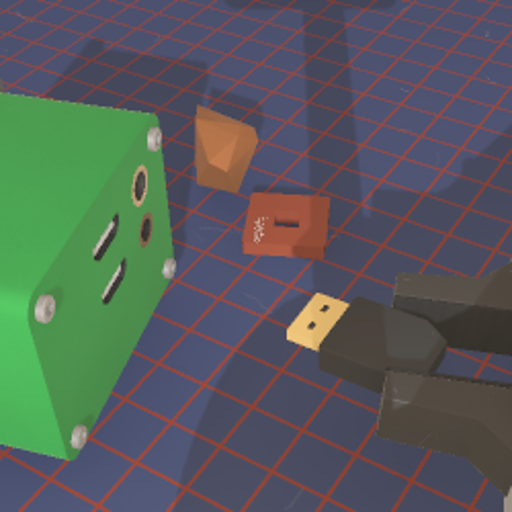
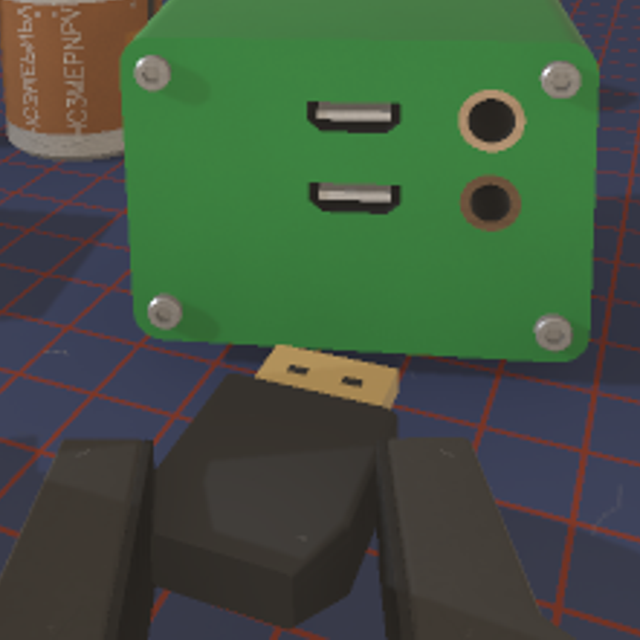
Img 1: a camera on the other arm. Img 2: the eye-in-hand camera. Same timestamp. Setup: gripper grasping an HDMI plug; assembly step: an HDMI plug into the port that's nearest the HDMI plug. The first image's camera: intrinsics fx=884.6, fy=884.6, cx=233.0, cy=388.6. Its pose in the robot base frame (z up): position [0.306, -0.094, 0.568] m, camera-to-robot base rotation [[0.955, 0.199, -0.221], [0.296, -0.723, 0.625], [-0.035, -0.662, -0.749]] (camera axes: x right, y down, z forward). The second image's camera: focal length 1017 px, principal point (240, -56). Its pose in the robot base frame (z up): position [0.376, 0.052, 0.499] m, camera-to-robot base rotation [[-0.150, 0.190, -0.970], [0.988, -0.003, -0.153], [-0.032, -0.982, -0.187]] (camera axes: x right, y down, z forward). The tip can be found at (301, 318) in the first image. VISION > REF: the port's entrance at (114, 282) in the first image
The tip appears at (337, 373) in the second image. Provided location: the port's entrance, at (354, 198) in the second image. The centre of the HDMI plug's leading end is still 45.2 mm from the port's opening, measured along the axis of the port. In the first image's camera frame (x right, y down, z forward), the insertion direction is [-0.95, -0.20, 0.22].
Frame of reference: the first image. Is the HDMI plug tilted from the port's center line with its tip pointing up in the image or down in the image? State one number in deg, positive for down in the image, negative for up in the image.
-9
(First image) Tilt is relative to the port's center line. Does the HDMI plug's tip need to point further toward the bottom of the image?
Yes
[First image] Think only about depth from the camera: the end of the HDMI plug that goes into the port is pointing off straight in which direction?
Away from the camera
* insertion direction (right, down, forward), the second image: [0.15, -0.19, 0.97]
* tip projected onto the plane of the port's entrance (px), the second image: (354, 198)
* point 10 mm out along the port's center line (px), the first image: (154, 290)
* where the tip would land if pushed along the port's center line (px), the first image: (114, 283)
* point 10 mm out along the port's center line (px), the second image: (351, 228)
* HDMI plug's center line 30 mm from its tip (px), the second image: (228, 565)
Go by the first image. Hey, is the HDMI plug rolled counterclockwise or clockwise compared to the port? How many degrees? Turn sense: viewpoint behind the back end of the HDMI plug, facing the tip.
0°
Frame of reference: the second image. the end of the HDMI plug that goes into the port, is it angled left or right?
right
